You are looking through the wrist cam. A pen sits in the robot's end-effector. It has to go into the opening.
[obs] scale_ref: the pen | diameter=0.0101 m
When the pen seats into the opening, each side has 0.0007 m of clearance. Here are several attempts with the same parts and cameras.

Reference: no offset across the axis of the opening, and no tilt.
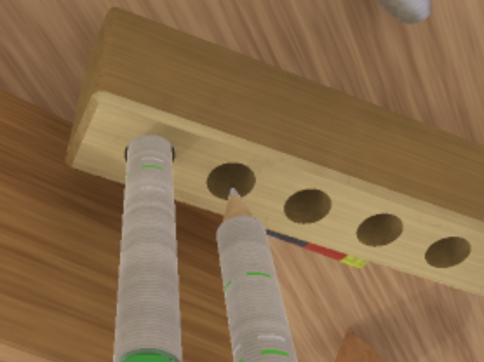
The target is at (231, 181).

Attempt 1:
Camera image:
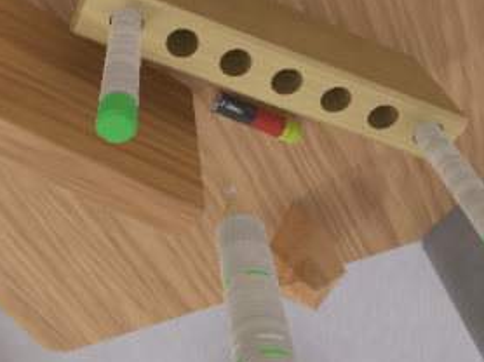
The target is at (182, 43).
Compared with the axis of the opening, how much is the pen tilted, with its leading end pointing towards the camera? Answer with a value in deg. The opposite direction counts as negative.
-1

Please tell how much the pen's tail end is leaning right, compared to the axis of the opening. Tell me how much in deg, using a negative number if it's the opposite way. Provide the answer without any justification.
0

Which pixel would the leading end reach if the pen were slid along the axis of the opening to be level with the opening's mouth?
(205, 41)

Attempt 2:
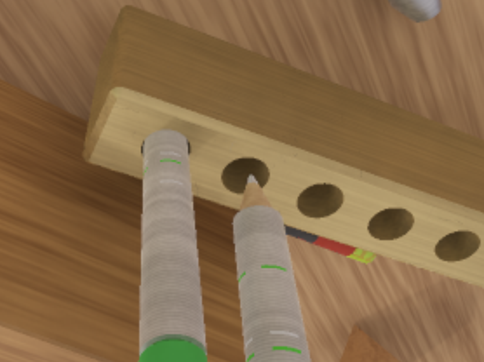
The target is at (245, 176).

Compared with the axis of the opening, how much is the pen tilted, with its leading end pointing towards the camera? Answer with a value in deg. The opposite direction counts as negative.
+3

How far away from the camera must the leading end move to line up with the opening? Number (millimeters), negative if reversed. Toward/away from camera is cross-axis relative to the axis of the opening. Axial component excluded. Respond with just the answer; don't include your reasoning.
+4.3

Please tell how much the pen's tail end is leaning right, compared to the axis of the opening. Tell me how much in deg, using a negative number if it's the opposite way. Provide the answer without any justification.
-4

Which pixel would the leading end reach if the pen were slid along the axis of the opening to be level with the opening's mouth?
(247, 161)

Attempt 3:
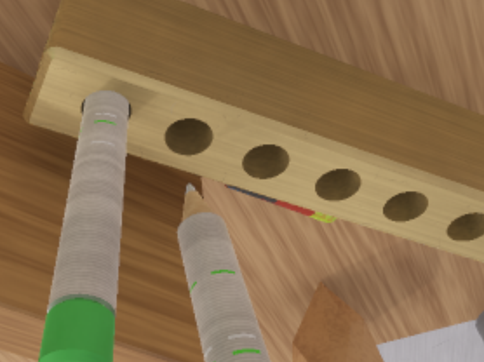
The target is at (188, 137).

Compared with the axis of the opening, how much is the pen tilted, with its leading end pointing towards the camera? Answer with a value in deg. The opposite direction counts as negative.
-1

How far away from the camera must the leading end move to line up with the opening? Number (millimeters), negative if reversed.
-6.2

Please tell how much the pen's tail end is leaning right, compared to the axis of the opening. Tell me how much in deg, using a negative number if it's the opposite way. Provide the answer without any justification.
+8

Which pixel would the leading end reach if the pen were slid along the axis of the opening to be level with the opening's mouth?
(186, 157)

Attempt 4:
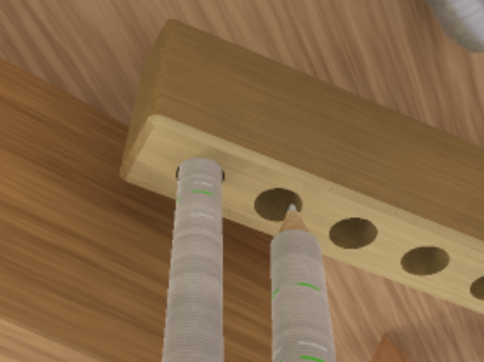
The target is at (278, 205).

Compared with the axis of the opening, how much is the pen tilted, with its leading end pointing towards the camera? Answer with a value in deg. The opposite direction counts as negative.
-8

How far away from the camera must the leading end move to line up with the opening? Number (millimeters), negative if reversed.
+2.9

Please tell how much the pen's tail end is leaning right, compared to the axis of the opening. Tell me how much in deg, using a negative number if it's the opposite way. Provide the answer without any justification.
-3

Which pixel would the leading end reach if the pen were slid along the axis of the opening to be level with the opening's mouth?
(290, 195)

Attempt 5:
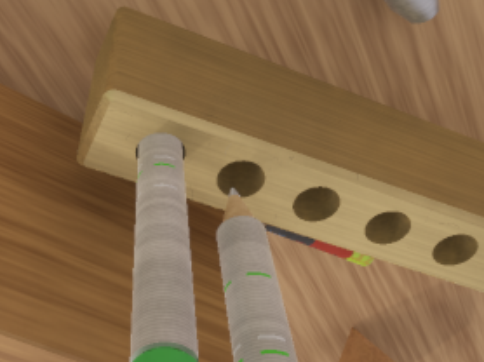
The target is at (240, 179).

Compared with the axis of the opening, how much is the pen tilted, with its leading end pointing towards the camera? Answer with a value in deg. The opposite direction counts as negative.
0

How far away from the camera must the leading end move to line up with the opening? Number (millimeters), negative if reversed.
+0.8

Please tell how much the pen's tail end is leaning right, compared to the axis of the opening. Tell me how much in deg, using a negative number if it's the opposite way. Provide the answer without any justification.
0

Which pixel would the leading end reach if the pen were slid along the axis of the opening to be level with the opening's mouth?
(230, 178)

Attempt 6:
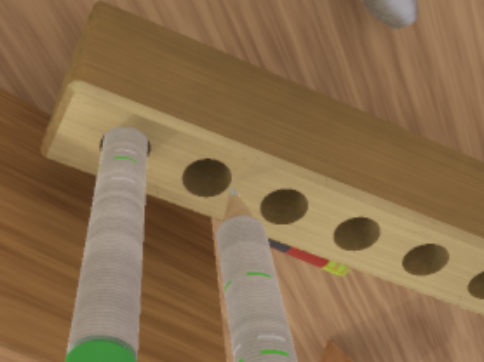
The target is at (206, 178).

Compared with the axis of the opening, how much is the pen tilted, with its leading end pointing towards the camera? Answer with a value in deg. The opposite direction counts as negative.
+1

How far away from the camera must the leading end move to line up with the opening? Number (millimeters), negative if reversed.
-2.5

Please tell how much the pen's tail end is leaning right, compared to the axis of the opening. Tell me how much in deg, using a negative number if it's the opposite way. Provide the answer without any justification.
+1

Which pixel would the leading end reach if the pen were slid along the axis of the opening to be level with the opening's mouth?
(231, 183)

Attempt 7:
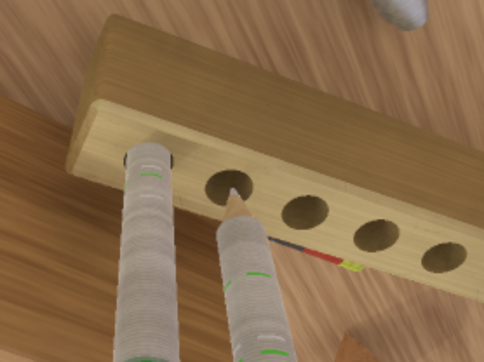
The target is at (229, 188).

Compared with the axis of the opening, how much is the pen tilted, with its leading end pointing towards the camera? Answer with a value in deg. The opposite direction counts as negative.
0

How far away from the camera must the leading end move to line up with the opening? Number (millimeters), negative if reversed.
+2.2

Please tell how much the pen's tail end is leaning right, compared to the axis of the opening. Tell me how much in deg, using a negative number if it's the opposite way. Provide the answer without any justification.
0

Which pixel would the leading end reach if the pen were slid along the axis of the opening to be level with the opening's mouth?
(230, 181)
